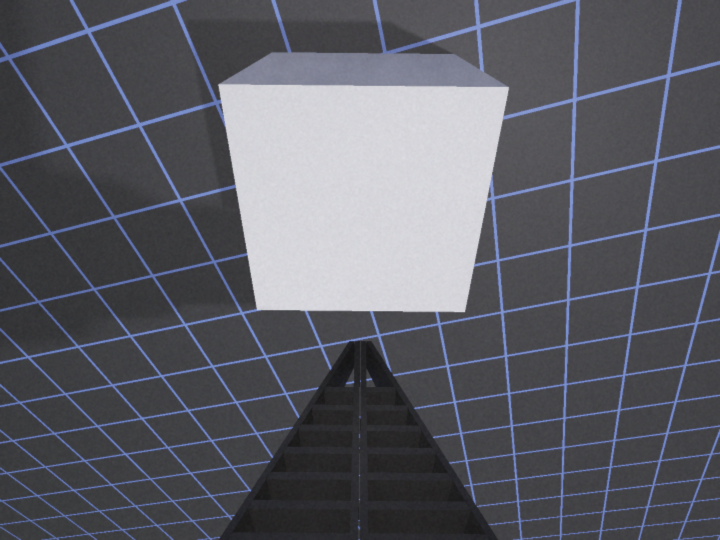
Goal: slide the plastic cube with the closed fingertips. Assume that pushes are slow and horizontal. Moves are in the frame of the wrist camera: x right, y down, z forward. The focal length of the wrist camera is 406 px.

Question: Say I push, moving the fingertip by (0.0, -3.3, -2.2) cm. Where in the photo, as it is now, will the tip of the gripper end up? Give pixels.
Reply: (359, 235)

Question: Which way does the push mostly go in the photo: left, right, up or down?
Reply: up

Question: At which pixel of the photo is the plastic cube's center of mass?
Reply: (362, 173)

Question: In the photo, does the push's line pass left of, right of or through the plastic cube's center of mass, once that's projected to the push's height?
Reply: Through it

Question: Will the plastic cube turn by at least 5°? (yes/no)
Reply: no

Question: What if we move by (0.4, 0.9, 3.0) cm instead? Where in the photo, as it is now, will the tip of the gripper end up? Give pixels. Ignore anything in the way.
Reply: (371, 360)

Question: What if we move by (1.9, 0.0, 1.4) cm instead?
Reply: (418, 345)

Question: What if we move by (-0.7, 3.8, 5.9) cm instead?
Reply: (345, 412)

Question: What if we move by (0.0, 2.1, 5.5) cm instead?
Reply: (360, 377)
